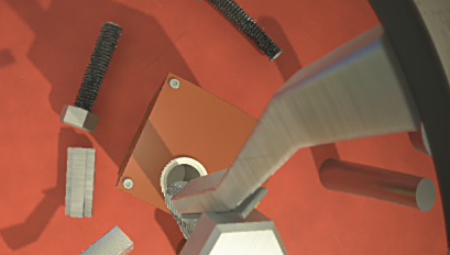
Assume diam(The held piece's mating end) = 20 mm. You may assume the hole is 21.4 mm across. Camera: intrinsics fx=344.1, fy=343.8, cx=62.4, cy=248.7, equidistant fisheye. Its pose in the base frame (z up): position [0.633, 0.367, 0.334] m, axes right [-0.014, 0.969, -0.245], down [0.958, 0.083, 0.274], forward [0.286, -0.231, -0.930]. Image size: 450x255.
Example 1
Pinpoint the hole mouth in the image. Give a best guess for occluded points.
(184, 182)
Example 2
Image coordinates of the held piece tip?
(180, 197)
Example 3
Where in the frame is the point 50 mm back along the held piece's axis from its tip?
(201, 221)
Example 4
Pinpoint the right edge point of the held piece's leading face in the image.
(195, 198)
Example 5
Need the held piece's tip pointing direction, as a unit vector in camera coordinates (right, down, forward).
[0.14, -0.36, 0.92]
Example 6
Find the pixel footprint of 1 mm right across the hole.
1.7
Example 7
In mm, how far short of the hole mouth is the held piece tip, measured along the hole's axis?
Hard to tell from nearly end-on: probably 0 to 5 mm. A look from the side would help.
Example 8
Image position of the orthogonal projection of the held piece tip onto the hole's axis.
(185, 182)
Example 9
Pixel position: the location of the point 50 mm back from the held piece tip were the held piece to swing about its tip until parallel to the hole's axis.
(198, 215)
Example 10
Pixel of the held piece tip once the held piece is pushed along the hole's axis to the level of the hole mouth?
(180, 196)
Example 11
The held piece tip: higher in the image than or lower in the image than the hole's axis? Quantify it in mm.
lower, 8.7 mm
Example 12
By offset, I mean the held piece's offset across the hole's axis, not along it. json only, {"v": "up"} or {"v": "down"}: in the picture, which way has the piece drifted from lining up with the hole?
{"v": "down"}
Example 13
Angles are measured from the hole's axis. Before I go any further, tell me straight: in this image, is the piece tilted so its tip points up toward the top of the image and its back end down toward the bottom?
Yes
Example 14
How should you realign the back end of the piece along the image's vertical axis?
Tilt it up
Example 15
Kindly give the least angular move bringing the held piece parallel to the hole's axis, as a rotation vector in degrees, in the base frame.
[2, -3, 0]
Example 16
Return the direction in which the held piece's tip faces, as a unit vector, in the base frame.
[-0.08, -0.11, -0.99]
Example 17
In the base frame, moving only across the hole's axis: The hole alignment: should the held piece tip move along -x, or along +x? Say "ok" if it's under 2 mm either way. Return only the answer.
-x
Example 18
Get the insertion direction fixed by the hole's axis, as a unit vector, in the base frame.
[-0.03, -0.07, -1.00]
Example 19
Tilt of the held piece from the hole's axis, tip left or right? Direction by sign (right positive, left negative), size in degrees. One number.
-2
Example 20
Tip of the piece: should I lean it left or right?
Right.
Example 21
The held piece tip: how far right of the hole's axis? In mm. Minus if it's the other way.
-2.1
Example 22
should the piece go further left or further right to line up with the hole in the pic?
further right
